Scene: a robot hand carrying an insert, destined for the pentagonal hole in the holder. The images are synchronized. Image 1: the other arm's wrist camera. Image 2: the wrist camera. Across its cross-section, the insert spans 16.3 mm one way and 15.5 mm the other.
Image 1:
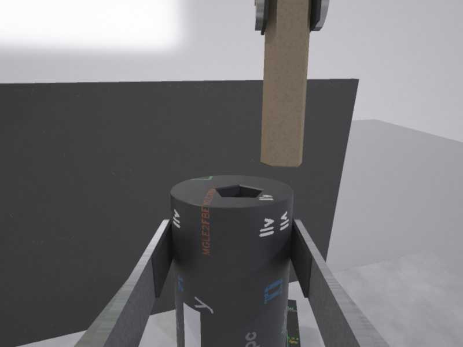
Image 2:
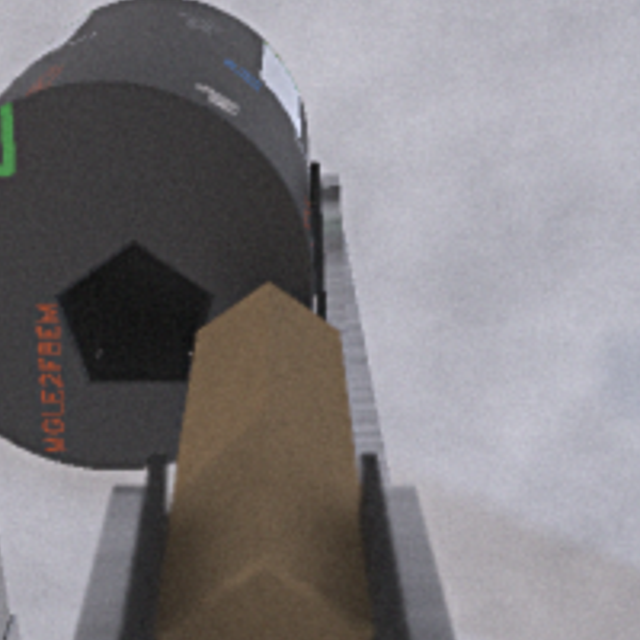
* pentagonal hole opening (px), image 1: [239, 191]
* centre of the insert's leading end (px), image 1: [282, 164]
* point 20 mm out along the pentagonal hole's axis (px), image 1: [239, 140]
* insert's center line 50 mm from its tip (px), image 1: [288, 25]
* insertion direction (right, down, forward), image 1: [0.00, 0.98, 0.20]
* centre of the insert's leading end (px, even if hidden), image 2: [269, 351]
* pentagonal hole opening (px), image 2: [135, 322]
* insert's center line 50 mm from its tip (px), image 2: [265, 557]
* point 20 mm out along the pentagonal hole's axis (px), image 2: [117, 385]
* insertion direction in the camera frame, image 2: [0.02, -0.31, 0.95]
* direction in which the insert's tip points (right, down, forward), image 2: [0.01, -0.29, 0.96]
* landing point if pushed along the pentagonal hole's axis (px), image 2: [270, 319]
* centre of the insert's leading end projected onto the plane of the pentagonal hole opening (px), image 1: [280, 191]
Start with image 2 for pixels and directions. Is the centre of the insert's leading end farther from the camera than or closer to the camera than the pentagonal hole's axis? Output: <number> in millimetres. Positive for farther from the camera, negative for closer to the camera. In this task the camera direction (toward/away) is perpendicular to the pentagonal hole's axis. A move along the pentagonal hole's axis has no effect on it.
-3
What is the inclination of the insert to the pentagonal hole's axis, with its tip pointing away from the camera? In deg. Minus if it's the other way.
1.5
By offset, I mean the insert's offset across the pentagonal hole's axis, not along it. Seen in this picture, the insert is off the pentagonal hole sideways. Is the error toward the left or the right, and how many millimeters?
Toward the right, 16 mm
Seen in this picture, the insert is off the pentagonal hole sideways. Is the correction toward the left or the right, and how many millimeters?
Toward the left, 16 mm
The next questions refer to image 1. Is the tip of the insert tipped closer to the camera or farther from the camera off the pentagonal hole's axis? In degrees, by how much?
closer, 1.5°
